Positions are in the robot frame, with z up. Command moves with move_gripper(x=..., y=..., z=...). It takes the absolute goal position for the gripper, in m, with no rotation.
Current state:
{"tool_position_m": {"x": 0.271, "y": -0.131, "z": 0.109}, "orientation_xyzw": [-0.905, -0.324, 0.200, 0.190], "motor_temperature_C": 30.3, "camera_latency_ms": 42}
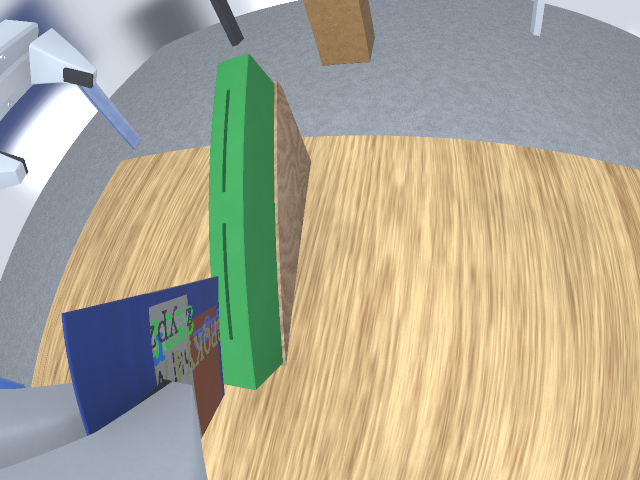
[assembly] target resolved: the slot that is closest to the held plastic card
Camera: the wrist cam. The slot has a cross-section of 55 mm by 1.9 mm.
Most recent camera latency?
42 ms

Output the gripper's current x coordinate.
0.271 m
